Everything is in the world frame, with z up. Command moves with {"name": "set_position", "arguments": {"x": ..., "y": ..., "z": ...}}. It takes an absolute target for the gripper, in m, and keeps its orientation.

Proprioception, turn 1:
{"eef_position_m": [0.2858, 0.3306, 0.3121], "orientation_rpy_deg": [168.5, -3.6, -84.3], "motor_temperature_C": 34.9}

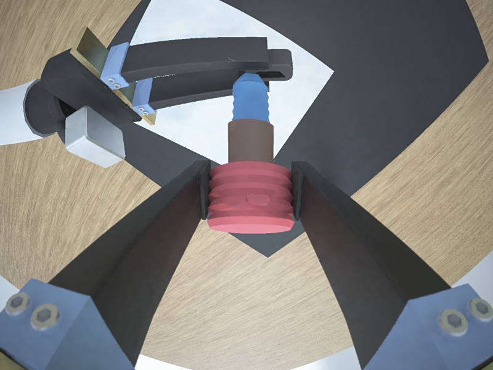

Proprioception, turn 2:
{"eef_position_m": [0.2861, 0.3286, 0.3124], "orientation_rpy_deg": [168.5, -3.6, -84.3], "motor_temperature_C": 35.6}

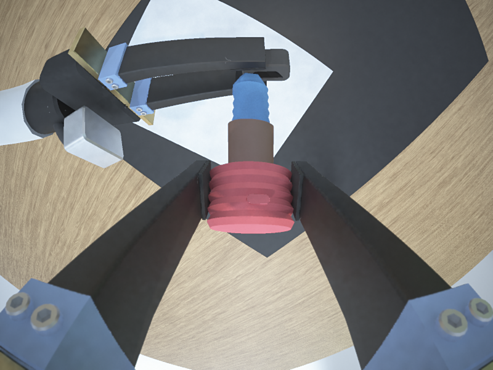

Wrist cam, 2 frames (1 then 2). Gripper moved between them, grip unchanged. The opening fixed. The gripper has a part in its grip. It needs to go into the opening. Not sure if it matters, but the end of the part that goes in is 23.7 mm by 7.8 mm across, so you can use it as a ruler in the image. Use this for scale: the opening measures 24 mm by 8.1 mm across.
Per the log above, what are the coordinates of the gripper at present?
[0.2861, 0.3286, 0.3124]
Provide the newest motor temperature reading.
35.6 C
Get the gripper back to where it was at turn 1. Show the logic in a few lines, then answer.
Now at [0.2861, 0.3286, 0.3124]
Move by [-0.0003, 0.0020, -0.0003]
x: 0.2861 - 0.0003 = 0.2858
y: 0.3286 + 0.0020 = 0.3306
z: 0.3124 - 0.0003 = 0.3121
So: {"name": "set_position", "arguments": {"x": 0.2858, "y": 0.3306, "z": 0.3121}}
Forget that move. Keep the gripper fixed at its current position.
{"name": "set_position", "arguments": {"x": 0.2861, "y": 0.3286, "z": 0.3124}}
